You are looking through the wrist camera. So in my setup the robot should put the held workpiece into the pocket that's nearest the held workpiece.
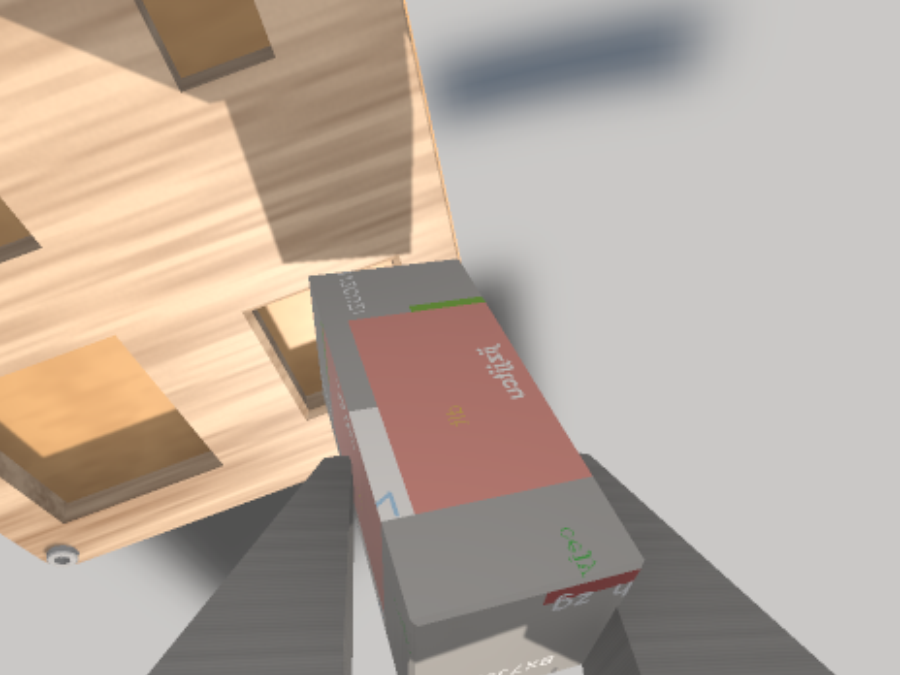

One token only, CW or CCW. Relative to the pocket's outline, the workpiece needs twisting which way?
CCW

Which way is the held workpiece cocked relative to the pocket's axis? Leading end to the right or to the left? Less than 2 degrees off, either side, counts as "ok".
ok

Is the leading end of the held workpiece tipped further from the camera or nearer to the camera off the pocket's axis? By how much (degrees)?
1 degree nearer

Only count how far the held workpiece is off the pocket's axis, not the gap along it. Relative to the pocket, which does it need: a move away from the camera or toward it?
away

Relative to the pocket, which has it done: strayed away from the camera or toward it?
toward

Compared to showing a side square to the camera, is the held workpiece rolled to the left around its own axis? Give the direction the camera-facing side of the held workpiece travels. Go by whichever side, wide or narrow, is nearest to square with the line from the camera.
no

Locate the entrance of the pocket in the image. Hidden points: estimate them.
(348, 345)

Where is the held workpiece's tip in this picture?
(385, 329)

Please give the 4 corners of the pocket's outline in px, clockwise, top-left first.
(252, 315), (393, 263), (428, 371), (309, 414)

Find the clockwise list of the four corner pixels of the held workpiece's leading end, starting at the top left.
(311, 276), (454, 260), (445, 371), (325, 390)

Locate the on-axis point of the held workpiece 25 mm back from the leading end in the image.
(431, 439)

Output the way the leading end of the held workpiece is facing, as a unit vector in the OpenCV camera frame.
[-0.29, -0.73, 0.62]

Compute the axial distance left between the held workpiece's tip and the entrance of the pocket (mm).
18.5

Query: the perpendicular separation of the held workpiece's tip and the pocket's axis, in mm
16.6
